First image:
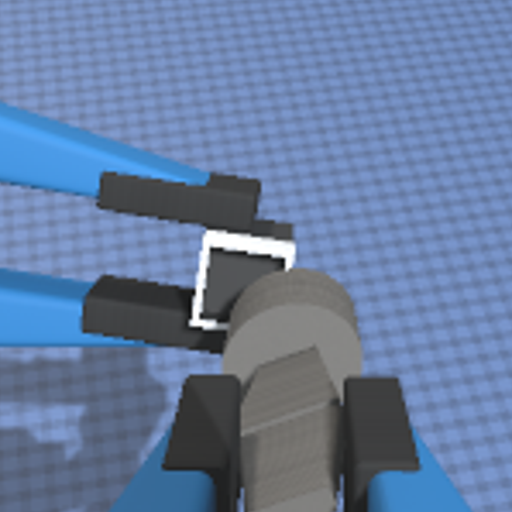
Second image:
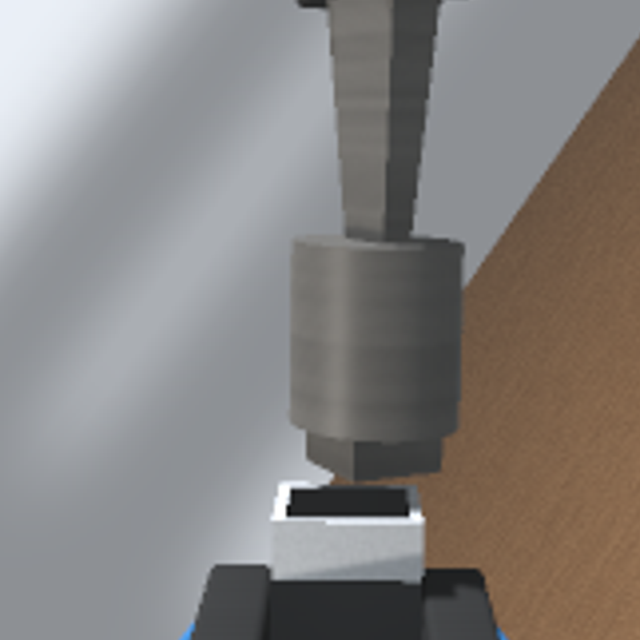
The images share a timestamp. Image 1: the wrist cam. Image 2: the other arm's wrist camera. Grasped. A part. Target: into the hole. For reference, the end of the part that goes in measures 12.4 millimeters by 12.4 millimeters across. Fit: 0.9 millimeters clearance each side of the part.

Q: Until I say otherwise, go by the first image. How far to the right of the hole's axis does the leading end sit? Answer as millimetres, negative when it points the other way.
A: 10

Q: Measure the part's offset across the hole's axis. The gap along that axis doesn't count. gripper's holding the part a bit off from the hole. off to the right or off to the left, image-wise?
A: to the right

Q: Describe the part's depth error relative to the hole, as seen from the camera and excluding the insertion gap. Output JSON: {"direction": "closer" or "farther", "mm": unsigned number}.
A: {"direction": "farther", "mm": 4}

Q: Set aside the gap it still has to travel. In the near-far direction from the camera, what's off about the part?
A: It's too far from the camera.

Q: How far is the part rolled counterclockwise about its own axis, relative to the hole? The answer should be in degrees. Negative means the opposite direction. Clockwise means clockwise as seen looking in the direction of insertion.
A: 29

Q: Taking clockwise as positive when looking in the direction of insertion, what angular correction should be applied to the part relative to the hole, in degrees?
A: 29°

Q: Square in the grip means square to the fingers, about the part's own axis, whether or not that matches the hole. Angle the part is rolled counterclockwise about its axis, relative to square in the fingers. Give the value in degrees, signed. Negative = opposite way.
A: 20
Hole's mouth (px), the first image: [242, 288]
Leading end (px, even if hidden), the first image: [292, 314]
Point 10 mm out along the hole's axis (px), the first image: [240, 303]
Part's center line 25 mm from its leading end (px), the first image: [292, 359]
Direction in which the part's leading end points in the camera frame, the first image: [-0.01, -0.16, 0.99]
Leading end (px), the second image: [372, 467]
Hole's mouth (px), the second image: [348, 502]
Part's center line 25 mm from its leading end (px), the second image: [376, 267]
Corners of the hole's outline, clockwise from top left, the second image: [290, 486], [406, 488], [410, 519], [284, 517]
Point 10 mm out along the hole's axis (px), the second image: [349, 418]
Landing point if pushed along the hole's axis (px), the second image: [372, 482]
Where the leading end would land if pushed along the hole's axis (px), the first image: [292, 311]

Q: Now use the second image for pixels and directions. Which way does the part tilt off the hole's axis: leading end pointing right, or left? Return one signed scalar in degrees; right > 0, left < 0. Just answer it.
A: 0
